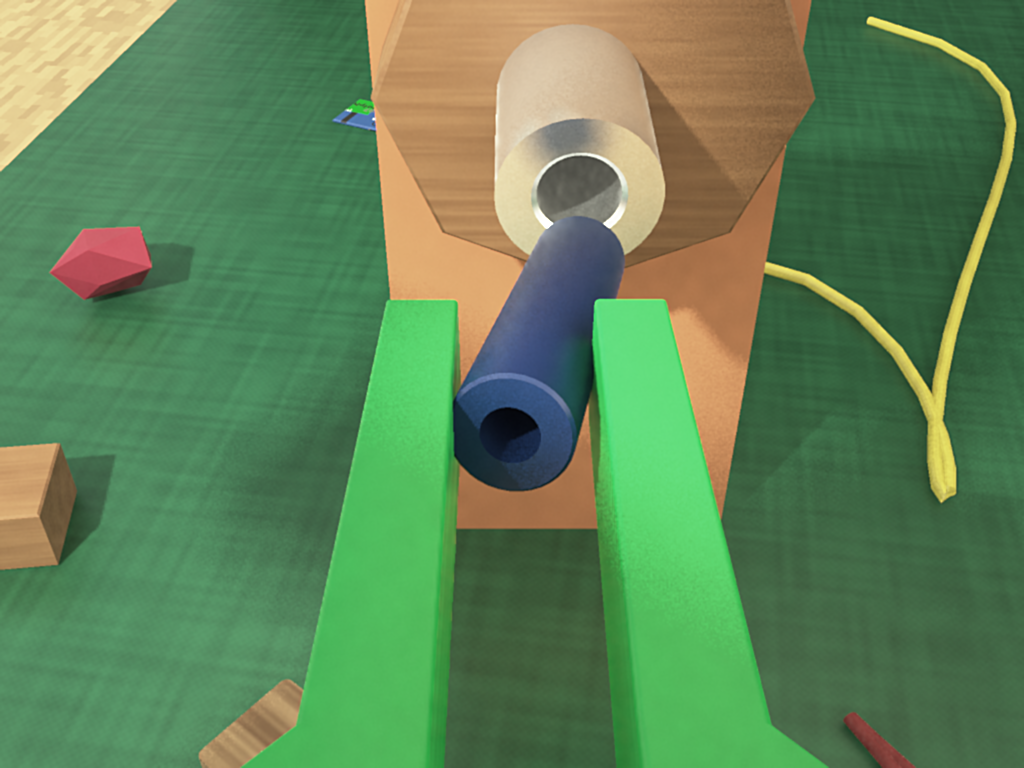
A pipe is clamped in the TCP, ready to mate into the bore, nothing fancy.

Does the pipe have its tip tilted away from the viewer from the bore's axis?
yes

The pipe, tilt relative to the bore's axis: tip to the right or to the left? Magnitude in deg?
right, 8.4°

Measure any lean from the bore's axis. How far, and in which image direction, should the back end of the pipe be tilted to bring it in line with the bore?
8.4° to the right

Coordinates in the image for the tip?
[578, 260]

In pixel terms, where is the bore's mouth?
[579, 196]

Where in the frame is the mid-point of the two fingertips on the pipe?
[525, 361]

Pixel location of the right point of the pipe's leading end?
[624, 258]

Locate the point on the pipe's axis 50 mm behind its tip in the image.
[516, 418]

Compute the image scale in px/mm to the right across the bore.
6.6

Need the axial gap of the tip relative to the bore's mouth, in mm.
17.5 mm

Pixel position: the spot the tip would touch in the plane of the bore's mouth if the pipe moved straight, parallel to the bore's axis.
[573, 196]
